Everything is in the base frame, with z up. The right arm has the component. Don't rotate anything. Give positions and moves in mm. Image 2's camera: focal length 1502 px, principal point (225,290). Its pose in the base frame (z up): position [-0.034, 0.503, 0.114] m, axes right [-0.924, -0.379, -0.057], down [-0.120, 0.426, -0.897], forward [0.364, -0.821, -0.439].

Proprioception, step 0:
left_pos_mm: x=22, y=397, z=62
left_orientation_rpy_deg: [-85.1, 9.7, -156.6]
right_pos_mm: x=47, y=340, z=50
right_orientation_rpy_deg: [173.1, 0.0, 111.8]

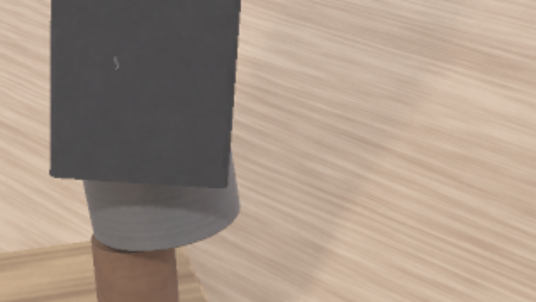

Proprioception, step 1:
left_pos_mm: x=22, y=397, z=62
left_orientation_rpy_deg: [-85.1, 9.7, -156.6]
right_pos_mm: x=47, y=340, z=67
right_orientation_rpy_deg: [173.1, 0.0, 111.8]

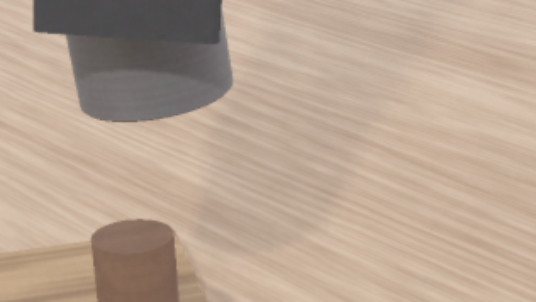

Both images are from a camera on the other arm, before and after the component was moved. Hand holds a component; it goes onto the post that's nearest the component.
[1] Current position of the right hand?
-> x=47, y=340, z=67
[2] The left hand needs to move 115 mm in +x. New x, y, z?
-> x=137, y=397, z=62
